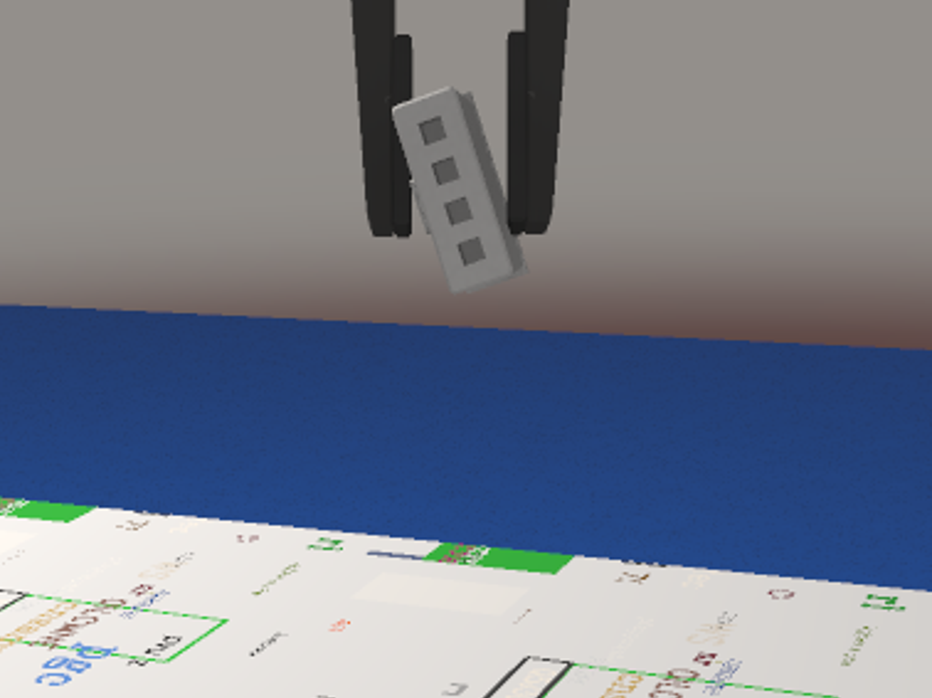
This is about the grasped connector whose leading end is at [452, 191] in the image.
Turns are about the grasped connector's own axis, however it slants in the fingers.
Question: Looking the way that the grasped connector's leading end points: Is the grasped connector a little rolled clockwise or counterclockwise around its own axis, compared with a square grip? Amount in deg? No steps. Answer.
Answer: Clockwise, 17.9 deg
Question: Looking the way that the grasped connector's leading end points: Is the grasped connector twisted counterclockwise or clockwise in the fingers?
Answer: Clockwise
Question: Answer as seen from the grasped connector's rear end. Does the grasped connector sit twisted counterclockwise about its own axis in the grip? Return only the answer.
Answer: No
